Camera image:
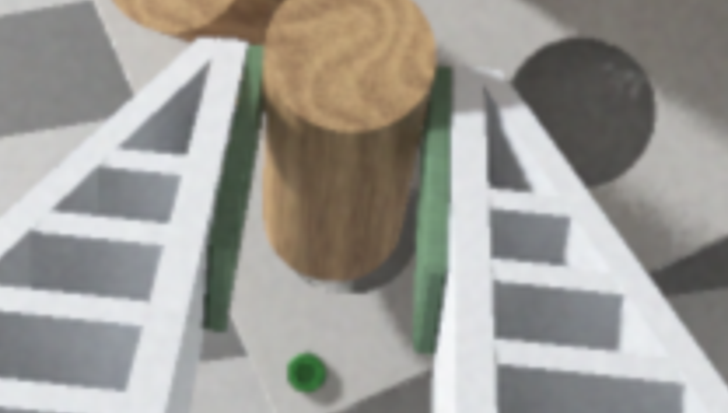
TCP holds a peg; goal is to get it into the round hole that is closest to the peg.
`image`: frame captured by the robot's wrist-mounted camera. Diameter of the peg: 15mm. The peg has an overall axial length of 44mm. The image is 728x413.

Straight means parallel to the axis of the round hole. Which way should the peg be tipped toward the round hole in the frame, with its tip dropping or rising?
rising

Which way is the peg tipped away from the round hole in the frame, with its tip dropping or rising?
dropping

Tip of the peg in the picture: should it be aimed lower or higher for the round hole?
higher

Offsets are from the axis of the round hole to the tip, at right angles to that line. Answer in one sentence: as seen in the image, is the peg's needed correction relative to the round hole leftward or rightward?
Its needed correction is rightward.

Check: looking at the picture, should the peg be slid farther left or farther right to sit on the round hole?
Farther right

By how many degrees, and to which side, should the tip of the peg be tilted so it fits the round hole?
13° to the right
